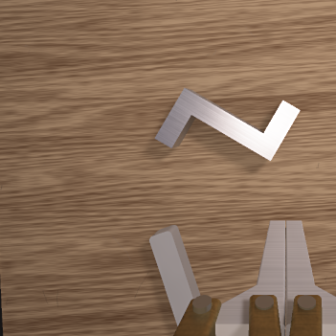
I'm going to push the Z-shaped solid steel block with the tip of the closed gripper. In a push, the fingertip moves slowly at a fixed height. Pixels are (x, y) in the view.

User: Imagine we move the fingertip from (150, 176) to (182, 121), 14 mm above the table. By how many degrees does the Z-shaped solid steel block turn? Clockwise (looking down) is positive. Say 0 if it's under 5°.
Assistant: 17
